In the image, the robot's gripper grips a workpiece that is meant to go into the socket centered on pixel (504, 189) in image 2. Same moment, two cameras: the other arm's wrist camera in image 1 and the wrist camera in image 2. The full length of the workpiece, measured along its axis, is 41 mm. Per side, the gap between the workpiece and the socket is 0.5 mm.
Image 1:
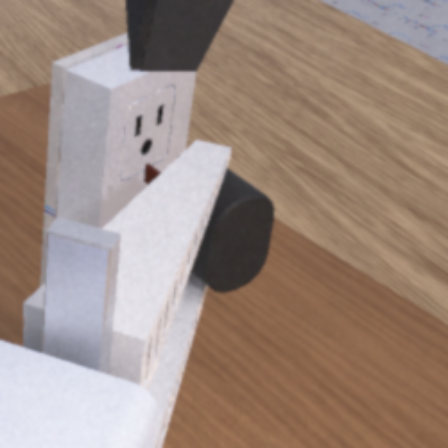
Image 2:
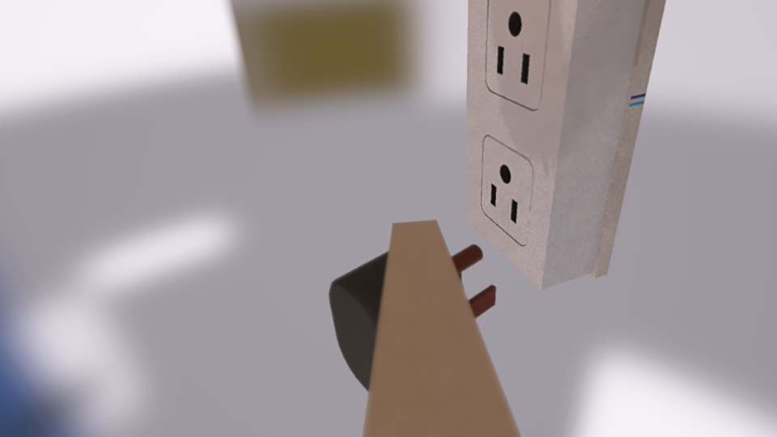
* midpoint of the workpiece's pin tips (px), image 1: (160, 181)
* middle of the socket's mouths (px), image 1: (148, 132)
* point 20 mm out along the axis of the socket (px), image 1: (193, 153)
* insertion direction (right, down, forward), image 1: [-0.71, -0.34, 0.62]
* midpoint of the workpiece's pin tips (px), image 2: (477, 268)
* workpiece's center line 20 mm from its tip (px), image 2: (423, 302)
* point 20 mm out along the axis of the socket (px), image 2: (451, 203)
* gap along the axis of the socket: 27 mm
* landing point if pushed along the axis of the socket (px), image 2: (559, 243)
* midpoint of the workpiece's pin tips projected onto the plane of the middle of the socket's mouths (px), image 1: (96, 150)

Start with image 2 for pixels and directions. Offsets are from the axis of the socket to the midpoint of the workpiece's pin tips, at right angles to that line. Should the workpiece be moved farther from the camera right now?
Yes

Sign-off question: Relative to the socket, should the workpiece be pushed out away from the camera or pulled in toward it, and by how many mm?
Out away from the camera, 21 mm

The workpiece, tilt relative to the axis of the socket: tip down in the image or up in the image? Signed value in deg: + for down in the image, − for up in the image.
-11

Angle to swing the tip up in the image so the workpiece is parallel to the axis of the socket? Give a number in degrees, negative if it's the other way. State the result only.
-11

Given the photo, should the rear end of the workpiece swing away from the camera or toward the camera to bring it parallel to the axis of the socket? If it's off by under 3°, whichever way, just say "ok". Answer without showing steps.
away

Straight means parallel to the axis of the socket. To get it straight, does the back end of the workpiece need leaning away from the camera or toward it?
Away from the camera
